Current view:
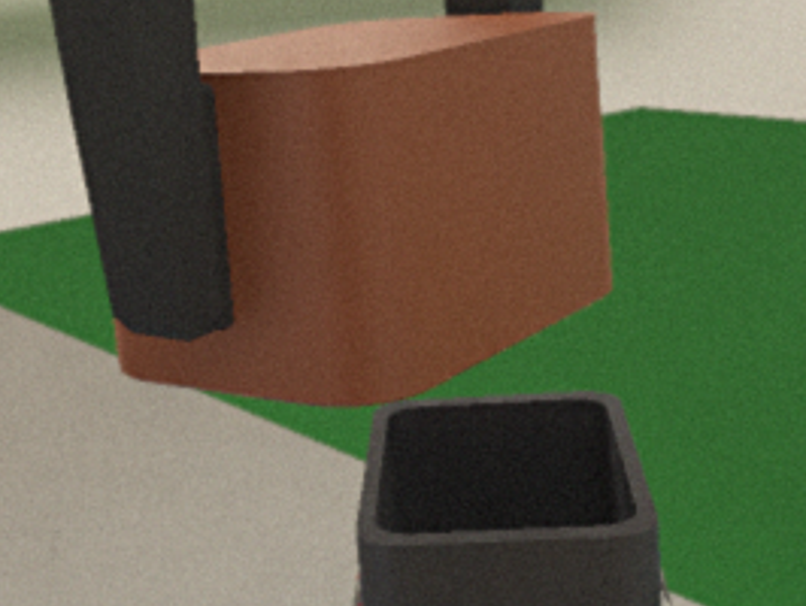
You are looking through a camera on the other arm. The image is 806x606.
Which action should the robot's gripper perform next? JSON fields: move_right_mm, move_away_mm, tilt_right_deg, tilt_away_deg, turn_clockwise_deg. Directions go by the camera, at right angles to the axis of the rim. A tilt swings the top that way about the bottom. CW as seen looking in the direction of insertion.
{"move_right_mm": 9.3, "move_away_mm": -1.4, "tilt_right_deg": 1, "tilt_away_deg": -1, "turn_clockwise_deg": -32}
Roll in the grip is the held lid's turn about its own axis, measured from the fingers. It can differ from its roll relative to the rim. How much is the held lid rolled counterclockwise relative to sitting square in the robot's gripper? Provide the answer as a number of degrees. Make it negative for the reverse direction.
0
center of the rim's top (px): [500, 459]
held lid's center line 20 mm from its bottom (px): [354, 82]
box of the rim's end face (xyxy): [352, 389, 664, 547]
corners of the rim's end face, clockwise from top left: [375, 401], [616, 389], [664, 534], [352, 547]
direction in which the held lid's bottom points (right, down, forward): [0.09, 0.98, 0.16]
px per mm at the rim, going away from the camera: 4.4
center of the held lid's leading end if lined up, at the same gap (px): [491, 323]
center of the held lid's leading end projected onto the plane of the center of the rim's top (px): [386, 459]
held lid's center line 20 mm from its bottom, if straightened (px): [356, 82]
